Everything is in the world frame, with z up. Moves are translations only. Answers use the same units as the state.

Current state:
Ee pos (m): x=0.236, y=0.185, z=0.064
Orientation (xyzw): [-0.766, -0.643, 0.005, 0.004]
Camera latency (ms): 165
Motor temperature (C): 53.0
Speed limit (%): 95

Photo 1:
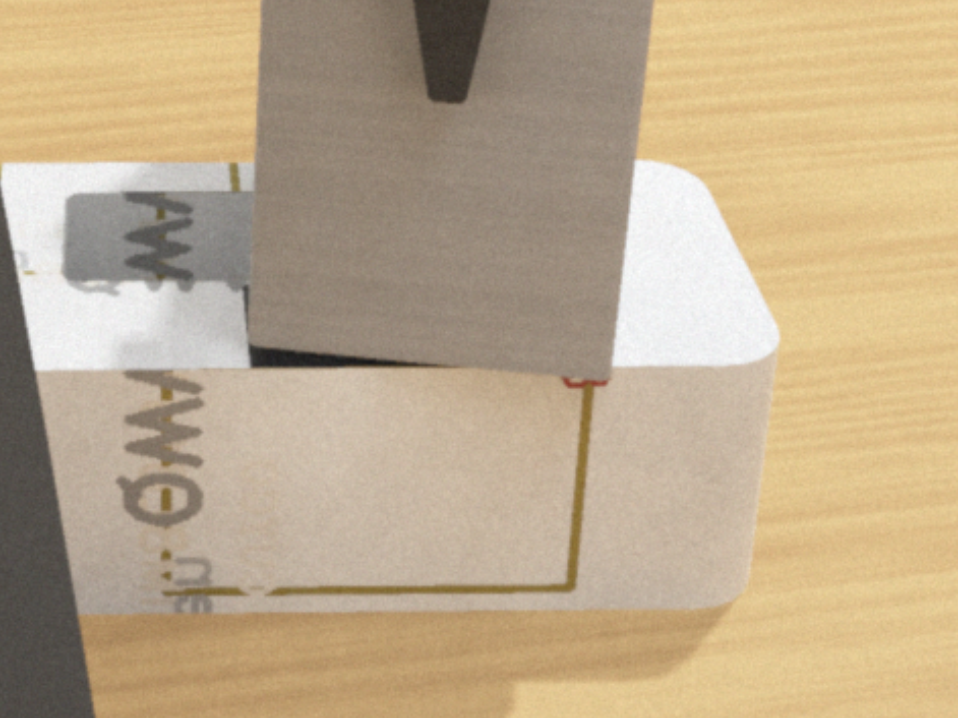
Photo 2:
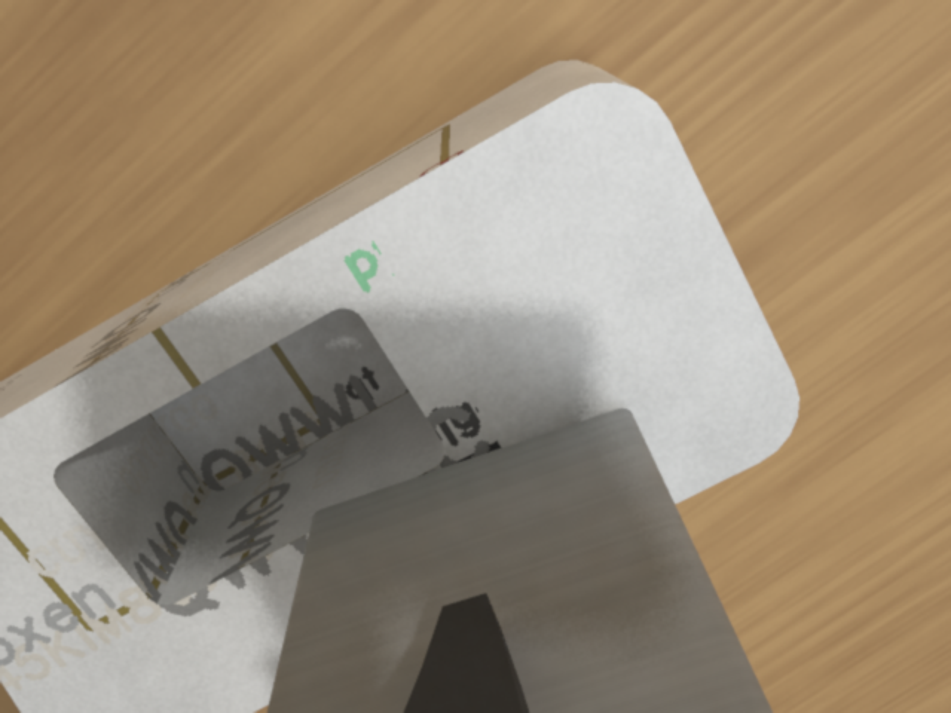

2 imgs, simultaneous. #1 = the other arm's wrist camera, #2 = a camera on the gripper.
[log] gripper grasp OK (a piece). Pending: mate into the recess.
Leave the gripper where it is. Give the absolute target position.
x=0.236, y=0.185, z=0.064
